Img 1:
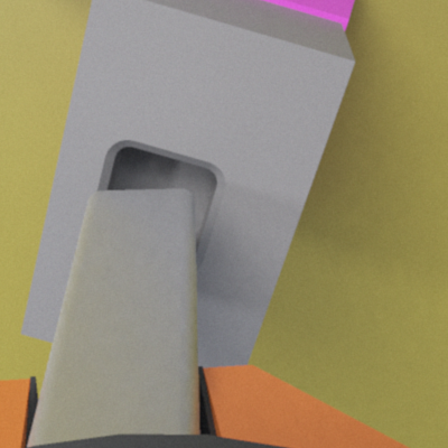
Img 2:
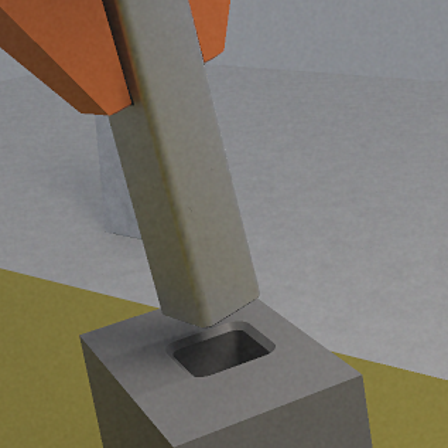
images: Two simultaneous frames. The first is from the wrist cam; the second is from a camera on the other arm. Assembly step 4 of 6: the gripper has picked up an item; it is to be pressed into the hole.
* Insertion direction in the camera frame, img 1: [0.12, -0.51, 0.85]
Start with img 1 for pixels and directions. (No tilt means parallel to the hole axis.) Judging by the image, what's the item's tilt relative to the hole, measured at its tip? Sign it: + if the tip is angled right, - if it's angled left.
-4°
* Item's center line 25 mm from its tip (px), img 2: (186, 210)
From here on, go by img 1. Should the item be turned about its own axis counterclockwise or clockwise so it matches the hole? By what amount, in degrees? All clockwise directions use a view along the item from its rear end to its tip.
17° clockwise
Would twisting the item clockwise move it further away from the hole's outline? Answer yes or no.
No
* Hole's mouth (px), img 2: (219, 347)
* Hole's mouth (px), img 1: (155, 210)
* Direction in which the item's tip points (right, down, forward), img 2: [0.22, 0.93, 0.30]
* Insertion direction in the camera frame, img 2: [0.15, 0.95, 0.27]
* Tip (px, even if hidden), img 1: (142, 239)
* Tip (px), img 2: (211, 304)
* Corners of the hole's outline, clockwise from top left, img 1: (117, 145), (220, 174), (191, 271), (93, 243)
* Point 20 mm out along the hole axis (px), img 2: (206, 271)
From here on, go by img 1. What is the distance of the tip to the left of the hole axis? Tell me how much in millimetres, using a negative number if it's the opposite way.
0.6
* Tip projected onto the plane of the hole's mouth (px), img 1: (148, 220)
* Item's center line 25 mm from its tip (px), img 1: (136, 299)
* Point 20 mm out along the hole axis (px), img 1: (143, 248)
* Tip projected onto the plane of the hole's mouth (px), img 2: (218, 343)
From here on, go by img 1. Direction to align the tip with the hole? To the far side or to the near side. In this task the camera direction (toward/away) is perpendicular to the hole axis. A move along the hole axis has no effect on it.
Near side
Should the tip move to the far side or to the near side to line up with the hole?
Near side
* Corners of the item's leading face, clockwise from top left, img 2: (161, 314), (215, 282), (262, 295), (207, 329)
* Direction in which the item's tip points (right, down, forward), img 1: [0.04, -0.53, 0.85]
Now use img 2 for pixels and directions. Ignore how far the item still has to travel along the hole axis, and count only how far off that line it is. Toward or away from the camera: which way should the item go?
Toward the camera
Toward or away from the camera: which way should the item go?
Toward the camera
